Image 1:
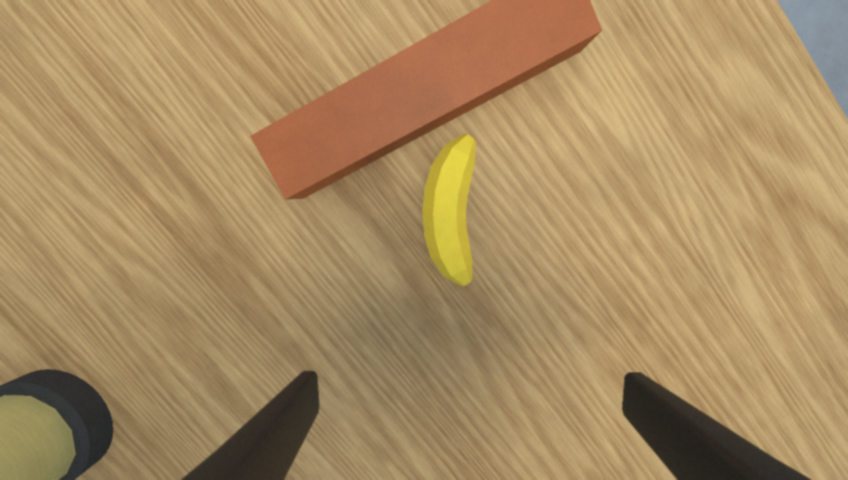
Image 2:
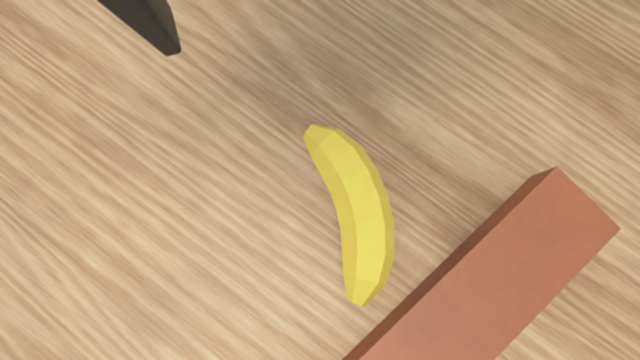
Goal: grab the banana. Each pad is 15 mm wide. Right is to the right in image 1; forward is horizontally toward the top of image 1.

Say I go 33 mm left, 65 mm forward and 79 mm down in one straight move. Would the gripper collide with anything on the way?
No
